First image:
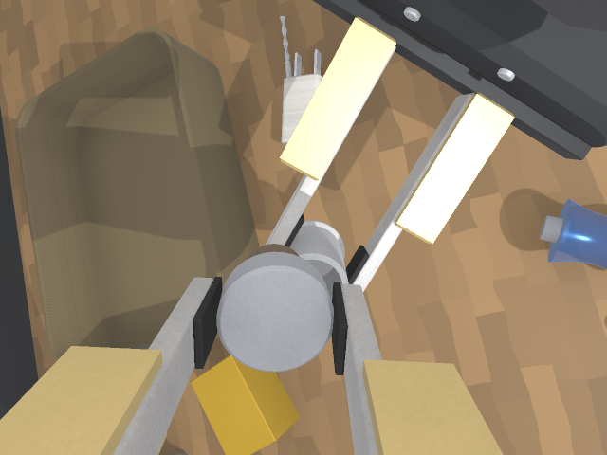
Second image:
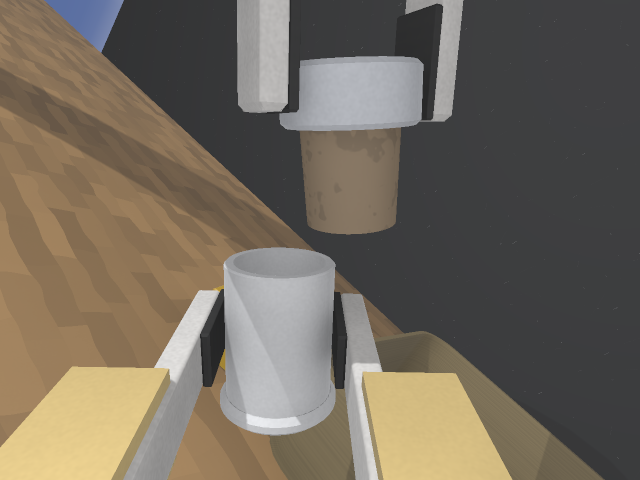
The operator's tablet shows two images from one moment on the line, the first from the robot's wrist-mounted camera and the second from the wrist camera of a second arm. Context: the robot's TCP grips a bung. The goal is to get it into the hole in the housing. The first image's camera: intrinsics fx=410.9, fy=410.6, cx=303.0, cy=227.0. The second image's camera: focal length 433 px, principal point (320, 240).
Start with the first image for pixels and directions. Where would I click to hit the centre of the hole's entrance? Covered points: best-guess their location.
(312, 288)
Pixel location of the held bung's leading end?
(273, 272)
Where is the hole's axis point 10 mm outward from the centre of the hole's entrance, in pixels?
(312, 301)
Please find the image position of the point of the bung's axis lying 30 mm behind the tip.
(276, 318)
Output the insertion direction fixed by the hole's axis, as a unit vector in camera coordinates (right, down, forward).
[0.01, -0.30, 0.95]
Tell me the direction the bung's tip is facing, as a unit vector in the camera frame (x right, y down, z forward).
[-0.09, -0.27, 0.96]
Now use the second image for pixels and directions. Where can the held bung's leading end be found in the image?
(351, 221)
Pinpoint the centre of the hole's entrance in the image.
(280, 261)
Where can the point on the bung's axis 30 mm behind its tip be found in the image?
(349, 75)
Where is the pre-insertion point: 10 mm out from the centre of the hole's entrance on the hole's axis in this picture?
(280, 218)
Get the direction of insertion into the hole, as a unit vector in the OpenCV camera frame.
[-0.03, 0.97, 0.24]
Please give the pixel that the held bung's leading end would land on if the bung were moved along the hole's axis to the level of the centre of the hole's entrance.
(348, 266)
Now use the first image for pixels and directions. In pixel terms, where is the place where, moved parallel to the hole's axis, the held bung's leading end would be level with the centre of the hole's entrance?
(276, 260)
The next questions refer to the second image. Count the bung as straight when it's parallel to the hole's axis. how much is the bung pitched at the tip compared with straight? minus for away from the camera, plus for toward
-4°
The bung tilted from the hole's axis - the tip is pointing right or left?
right
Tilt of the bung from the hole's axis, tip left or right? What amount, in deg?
right, 4 deg
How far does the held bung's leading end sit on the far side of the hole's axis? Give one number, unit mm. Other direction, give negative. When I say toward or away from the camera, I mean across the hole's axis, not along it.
-3
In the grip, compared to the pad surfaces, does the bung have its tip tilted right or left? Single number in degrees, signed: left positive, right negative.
-6
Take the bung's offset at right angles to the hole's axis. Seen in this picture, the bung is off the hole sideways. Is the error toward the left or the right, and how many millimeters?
Toward the right, 16 mm
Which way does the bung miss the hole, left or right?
right
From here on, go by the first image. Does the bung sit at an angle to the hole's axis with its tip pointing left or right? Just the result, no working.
left
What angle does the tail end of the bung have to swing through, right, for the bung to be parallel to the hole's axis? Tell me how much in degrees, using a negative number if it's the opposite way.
-6
